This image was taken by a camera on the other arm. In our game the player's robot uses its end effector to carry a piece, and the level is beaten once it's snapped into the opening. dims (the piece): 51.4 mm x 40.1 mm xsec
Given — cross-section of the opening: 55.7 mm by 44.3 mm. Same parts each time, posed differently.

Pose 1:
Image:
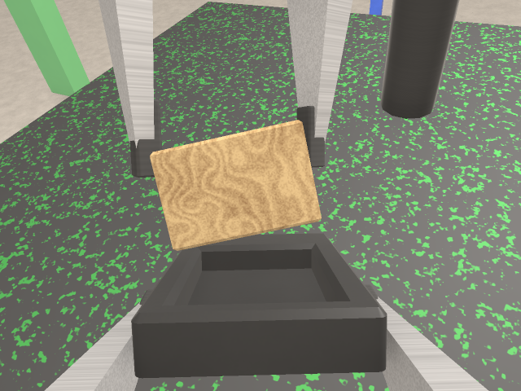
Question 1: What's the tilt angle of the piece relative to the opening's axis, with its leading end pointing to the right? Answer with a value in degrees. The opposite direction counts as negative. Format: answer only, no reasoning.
+11
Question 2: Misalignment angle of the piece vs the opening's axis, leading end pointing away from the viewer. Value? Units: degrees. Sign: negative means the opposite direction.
-1
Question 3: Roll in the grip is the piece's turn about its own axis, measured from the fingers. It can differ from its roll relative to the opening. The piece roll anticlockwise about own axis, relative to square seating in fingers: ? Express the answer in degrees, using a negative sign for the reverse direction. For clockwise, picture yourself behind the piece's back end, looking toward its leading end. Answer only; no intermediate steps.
-32
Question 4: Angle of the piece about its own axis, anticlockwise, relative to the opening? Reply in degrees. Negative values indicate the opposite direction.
-2
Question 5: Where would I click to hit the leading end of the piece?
(251, 218)
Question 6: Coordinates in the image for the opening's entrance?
(256, 267)

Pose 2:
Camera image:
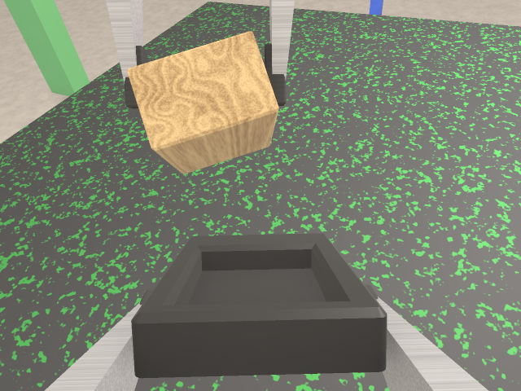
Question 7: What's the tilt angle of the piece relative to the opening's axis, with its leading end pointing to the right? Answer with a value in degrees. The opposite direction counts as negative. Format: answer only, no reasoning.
+17
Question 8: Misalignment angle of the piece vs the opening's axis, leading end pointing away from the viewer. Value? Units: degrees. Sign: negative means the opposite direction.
-13
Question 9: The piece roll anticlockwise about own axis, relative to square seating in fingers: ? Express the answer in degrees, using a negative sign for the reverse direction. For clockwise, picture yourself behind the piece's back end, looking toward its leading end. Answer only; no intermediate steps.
+1
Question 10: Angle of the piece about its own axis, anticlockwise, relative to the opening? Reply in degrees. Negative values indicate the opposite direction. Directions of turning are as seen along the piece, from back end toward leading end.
+3
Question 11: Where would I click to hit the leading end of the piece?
(222, 148)
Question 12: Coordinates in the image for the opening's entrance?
(256, 267)

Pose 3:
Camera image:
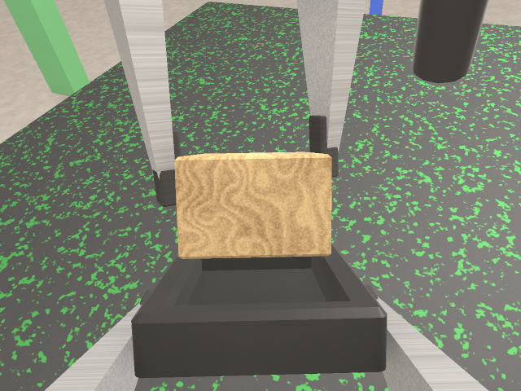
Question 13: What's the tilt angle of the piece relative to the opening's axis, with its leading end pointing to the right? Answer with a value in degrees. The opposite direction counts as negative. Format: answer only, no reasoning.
0
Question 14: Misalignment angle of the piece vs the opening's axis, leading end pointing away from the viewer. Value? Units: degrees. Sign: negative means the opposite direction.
0
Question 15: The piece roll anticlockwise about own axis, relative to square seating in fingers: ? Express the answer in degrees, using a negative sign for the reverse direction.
-25
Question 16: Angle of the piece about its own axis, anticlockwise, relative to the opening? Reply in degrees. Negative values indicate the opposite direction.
0
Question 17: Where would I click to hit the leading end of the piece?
(255, 236)
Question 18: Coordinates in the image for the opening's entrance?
(256, 267)
